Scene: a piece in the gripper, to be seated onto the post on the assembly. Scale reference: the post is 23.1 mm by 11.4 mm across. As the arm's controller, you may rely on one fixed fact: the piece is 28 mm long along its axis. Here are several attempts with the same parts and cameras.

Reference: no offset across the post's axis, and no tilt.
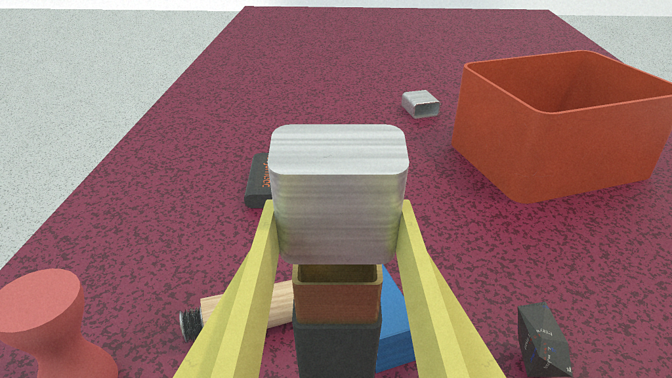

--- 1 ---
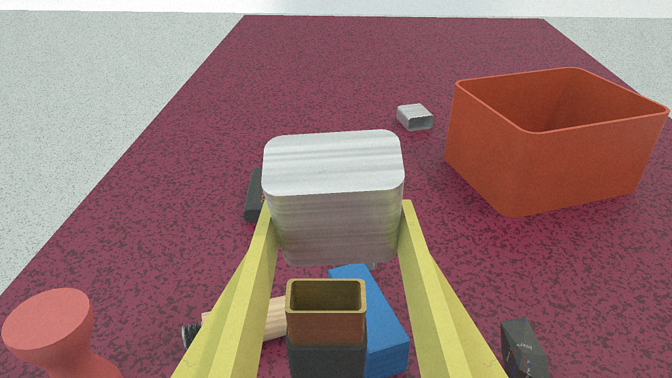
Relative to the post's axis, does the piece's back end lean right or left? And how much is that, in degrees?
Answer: left, 3 degrees
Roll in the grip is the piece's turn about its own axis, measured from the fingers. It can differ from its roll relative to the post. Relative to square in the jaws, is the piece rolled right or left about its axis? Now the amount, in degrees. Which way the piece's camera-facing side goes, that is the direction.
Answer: right, 2 degrees
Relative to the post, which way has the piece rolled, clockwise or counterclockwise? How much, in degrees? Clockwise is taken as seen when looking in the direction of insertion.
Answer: counterclockwise, 1 degree
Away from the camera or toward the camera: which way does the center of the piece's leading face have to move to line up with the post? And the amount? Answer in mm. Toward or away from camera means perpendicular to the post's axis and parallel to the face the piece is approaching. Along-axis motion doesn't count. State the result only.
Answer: away, 1.0 mm

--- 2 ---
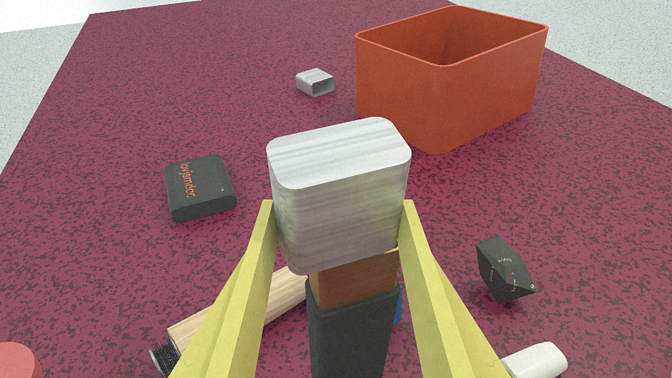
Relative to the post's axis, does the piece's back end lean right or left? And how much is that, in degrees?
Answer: 0 degrees
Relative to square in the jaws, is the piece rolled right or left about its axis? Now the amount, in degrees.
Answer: right, 19 degrees
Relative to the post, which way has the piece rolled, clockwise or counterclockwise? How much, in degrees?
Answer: 0 degrees
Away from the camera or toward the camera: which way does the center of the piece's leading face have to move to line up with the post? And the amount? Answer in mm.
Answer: away, 2.4 mm
